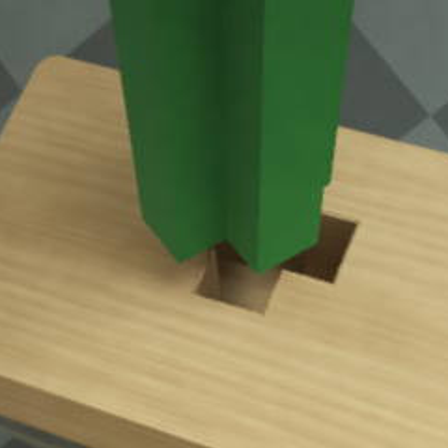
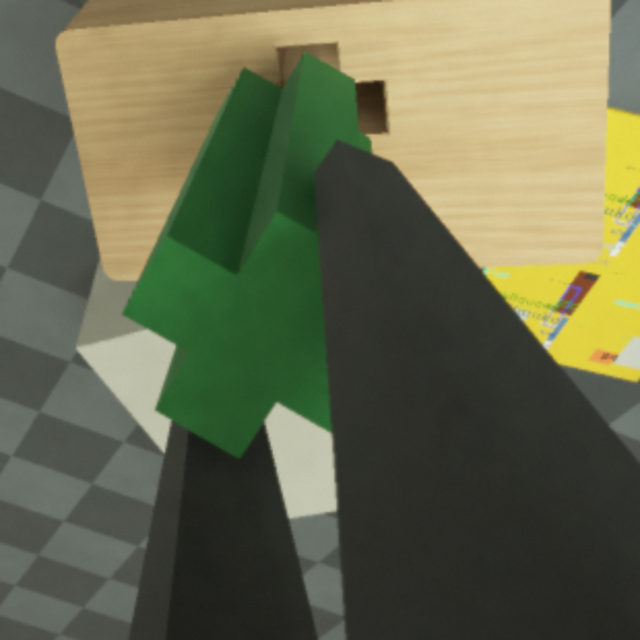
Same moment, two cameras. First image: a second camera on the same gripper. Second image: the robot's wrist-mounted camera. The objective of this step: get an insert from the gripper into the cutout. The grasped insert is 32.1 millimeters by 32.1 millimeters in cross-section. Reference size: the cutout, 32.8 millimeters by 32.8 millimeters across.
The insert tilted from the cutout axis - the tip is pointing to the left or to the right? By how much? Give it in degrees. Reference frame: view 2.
1° right

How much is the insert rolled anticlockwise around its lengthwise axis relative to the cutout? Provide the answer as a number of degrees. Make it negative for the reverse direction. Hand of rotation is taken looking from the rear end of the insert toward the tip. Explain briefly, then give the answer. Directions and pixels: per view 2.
Across its tip, its midline runs from [230, 90] to [356, 160]
Matched to the cutout, that would run from [222, 130] to [366, 120]
So it's rolled about 35° clockwise
=> -35

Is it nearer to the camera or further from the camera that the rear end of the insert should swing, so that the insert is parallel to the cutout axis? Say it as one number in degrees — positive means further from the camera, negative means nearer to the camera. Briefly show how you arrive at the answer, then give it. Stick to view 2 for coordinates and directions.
Tip at [293, 125]
50 mm back along its center line: [278, 215]
If it were straight, that would be at [282, 255]
The difference has a component of 37.6 px nearer to the camera
At about 5.08 px/mm, that's 37.6 / 5.08 = 7.4 mm
Its rear end leans asin(7.4 / 50) = 9° that way, so its tip points further from the camera
=> 9
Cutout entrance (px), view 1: [260, 227]
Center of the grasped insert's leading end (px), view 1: [236, 201]
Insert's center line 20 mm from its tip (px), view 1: [235, 97]
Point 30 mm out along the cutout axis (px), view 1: [253, 94]
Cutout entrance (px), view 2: [313, 113]
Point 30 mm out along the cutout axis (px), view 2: [310, 178]
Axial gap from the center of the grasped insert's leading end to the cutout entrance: 5.5 mm
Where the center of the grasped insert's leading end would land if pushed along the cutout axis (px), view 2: [294, 114]
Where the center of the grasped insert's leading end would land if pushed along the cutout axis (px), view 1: [238, 221]
